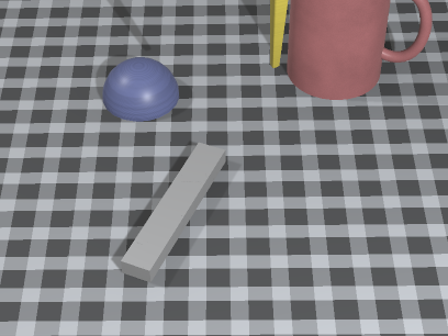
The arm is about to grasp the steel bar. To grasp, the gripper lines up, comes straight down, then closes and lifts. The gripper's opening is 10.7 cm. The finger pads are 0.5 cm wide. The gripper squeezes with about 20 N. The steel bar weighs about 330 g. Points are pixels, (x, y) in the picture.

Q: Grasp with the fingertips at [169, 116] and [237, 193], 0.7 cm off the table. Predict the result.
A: It slips out as the fingers close.
